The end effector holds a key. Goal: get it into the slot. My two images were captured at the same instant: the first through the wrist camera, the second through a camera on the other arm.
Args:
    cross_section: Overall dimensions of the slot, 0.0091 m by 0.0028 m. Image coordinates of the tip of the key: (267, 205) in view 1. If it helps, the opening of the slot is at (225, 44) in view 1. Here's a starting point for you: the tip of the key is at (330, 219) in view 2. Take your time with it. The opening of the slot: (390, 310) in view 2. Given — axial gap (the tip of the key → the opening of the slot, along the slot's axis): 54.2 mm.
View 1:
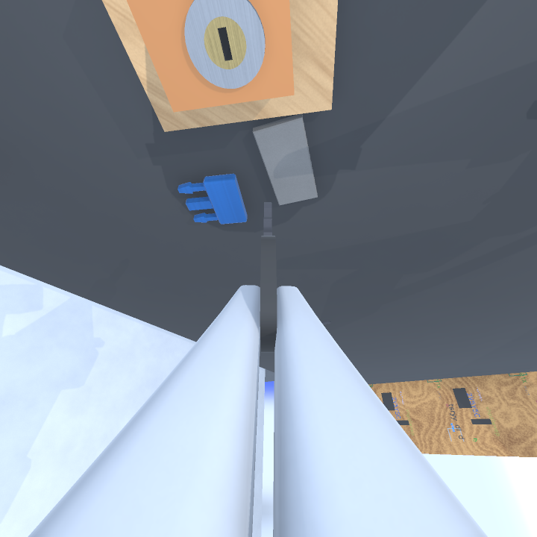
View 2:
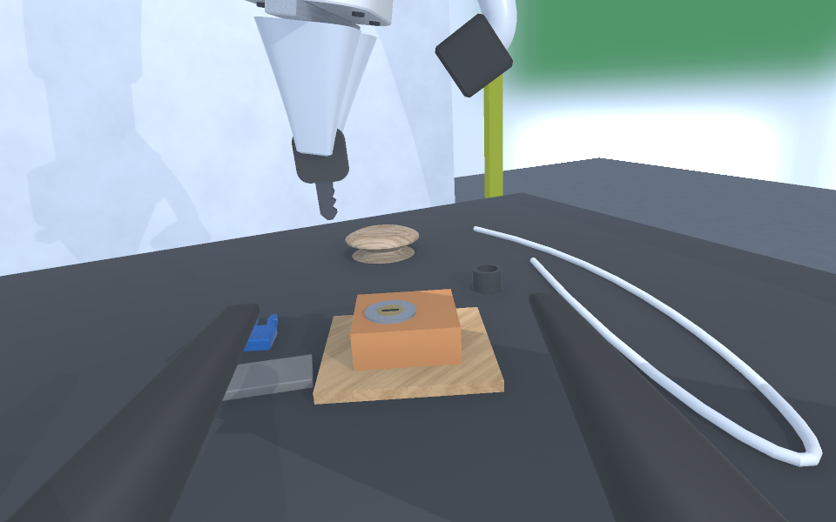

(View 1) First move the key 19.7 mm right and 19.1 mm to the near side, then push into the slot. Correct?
Not yet. That move goes the wrong way. Swing the key's tail end 2° to the near side, pivoting on its tip. Turn it 9° counterclockwise, as seen from its tail end. Shift the key 19.7 mm left and 19.1 mm to the near side. Then guide it straight in.
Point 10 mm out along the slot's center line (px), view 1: (222, 56)
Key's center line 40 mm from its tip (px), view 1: (268, 335)
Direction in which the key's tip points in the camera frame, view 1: [0.00, -0.86, 0.51]
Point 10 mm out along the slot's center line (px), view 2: (389, 292)
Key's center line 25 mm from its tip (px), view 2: (322, 166)
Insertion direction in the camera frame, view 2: [0.05, 0.95, 0.32]
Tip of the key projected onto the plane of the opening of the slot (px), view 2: (341, 323)
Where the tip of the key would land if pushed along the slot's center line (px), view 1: (270, 113)
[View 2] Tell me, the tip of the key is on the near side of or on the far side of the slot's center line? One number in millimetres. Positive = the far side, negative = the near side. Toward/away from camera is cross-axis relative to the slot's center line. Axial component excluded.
-10.1
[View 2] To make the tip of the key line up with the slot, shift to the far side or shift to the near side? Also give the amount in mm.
Far side, 10.1 mm
